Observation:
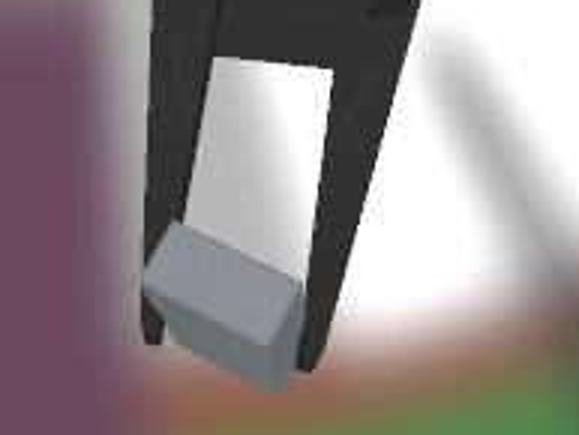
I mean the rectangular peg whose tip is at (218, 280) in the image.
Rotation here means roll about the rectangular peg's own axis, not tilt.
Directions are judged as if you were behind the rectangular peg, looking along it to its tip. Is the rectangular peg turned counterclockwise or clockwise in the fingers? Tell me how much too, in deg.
19 degrees counterclockwise

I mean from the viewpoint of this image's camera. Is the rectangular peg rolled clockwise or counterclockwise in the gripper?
clockwise

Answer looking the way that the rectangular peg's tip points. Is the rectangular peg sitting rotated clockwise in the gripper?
no

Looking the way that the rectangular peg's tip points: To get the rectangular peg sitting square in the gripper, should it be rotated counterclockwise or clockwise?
clockwise
